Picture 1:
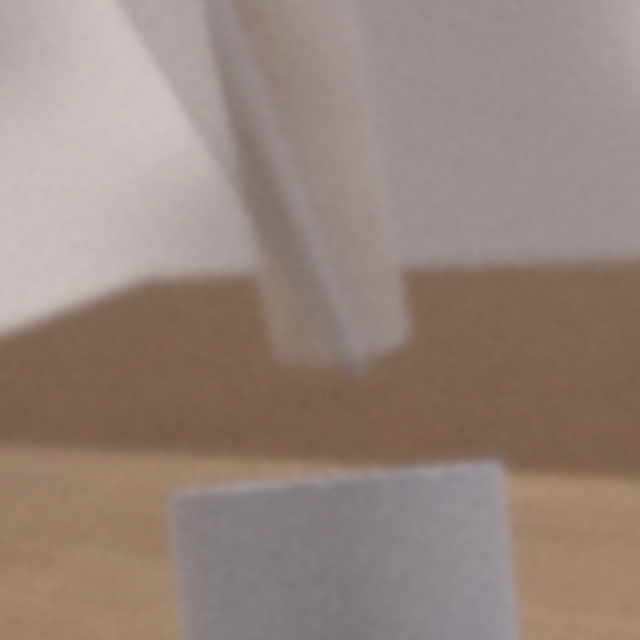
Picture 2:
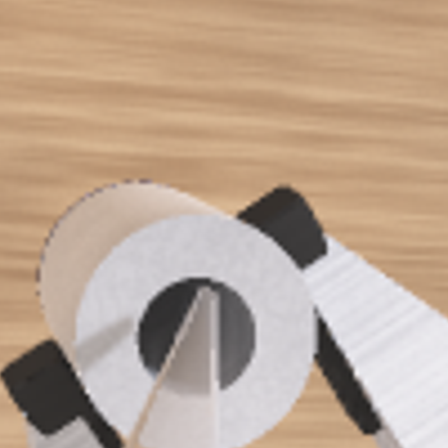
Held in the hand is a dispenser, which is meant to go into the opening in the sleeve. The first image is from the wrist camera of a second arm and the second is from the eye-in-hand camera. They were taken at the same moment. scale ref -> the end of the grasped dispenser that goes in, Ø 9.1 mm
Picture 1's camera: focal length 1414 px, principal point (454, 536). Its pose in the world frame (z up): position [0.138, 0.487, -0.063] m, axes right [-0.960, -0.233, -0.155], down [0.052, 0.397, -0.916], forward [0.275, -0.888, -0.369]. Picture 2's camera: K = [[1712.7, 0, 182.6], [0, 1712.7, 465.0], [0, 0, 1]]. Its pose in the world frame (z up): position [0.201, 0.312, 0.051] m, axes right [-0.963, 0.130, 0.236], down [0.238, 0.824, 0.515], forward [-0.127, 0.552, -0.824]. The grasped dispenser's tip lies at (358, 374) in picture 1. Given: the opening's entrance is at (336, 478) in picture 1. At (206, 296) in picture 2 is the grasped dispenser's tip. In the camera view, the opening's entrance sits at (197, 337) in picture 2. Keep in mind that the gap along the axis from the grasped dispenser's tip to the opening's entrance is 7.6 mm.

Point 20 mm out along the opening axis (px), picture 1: (309, 201)
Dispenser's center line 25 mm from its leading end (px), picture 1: (207, 64)
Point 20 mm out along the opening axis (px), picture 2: (236, 374)
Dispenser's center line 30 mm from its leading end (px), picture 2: (174, 445)
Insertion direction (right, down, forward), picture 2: [-0.17, -0.23, 0.96]
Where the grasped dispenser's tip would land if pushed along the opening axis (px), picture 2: (193, 286)
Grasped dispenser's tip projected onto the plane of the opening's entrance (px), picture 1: (367, 474)

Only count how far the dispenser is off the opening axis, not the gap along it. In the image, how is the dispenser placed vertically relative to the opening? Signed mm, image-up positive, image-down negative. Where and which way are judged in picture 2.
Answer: +5 mm

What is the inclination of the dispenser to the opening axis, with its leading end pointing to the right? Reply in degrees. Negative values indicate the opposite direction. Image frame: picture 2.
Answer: +15

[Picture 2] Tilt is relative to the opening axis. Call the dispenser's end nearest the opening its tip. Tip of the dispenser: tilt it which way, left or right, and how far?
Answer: 15° to the left

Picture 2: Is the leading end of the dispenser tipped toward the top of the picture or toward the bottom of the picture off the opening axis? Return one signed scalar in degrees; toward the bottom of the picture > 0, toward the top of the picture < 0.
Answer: -15

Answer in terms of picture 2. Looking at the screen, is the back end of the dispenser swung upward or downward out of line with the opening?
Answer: downward

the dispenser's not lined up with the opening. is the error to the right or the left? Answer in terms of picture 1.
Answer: to the right

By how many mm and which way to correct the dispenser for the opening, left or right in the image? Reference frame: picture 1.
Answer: 2 mm left
